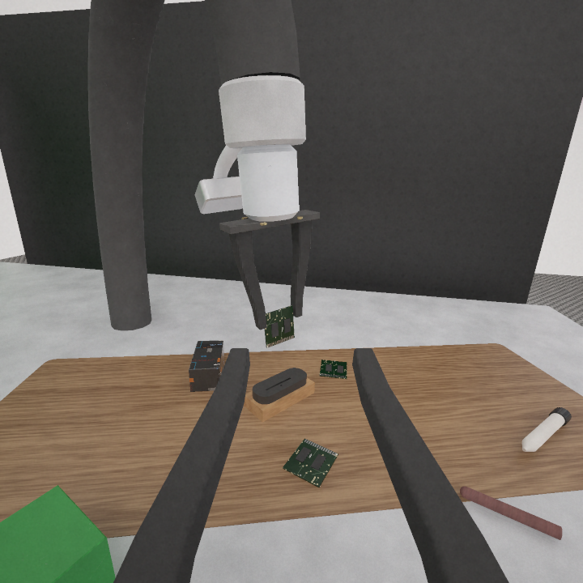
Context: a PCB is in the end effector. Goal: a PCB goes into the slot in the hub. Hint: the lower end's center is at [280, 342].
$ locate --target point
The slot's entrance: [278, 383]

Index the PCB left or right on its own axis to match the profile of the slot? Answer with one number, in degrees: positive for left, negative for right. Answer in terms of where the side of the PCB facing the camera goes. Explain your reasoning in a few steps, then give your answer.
Across its lower end, its midline runs from [266, 347] to [294, 337]
Matched to the slot, that would run from [268, 349] to [292, 336]
So it's rolled about 10° left
Answer: -10
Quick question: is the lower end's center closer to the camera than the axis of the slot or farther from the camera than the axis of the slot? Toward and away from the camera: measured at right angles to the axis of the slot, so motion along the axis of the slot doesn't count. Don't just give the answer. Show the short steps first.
Lower end at [280, 342], slot at [278, 383]
Gap along the axis ≈ 42.2 mm
Pushed straight in, it lands at [280, 379]
Its miss has a component of 4.8 px farther from the camera
Scale that way ≈ 0.56 px/mm
Offset = 4.8 / 0.56 = 8.6 mm
Answer: farther
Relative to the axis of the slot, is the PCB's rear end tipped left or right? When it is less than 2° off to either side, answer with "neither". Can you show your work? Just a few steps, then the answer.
Lower end at [280, 342]
30 mm back along its center line: [278, 315]
If it were straight, that would be at [281, 314]
The difference has a component of 2.6 px left
At about 1.03 px/mm, that's 2.6 / 1.03 = 2.5 mm
Its rear end leans asin(2.5 / 30) = 5° that way, so its lower end points right
Answer: left
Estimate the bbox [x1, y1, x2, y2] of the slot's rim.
[265, 377, 291, 390]
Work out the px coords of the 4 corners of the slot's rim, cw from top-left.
[265, 389], [289, 377], [291, 378], [266, 390]
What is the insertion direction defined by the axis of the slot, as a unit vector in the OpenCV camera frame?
[-0.03, 0.95, 0.31]
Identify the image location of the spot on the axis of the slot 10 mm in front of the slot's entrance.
[278, 375]
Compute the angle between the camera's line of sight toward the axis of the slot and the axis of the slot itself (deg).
56
